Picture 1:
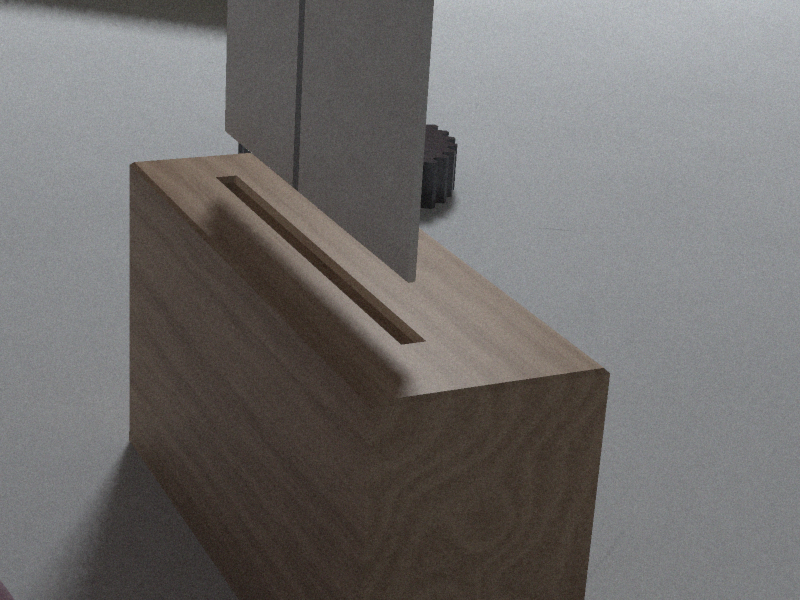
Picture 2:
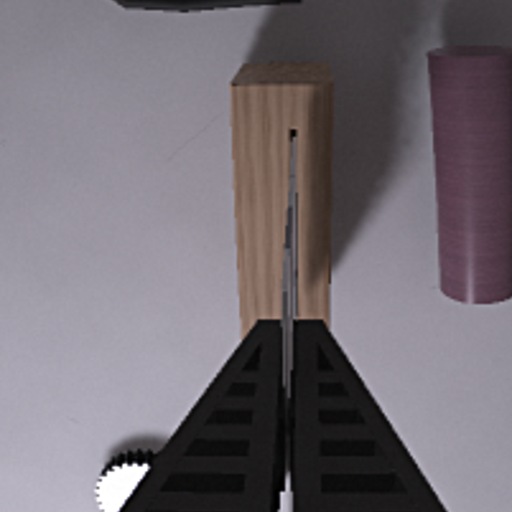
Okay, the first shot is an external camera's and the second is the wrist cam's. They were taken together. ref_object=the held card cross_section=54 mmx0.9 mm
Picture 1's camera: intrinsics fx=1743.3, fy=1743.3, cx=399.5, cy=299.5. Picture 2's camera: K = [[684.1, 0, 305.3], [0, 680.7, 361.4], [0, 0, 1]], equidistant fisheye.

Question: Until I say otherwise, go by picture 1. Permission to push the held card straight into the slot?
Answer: Yes. It's lined up and straight, so slide it straight in.
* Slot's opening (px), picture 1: (309, 250)
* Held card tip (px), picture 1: (309, 199)
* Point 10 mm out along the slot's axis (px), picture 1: (312, 167)
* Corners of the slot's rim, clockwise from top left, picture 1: (224, 180), (235, 179), (414, 336), (401, 338)
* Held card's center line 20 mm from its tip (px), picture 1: (316, 25)
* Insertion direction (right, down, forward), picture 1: [-0.06, 0.93, 0.37]
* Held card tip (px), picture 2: (295, 236)
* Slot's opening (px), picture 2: (294, 227)
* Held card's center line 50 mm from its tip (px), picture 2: (291, 330)
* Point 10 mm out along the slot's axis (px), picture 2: (294, 241)
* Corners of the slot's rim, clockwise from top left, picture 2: (290, 132), (297, 132), (298, 312), (292, 312)
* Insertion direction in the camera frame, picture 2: [0.00, -0.54, 0.84]
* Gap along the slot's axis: 6.2 mm
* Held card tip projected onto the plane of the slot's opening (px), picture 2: (295, 227)
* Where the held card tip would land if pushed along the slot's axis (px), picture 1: (307, 250)
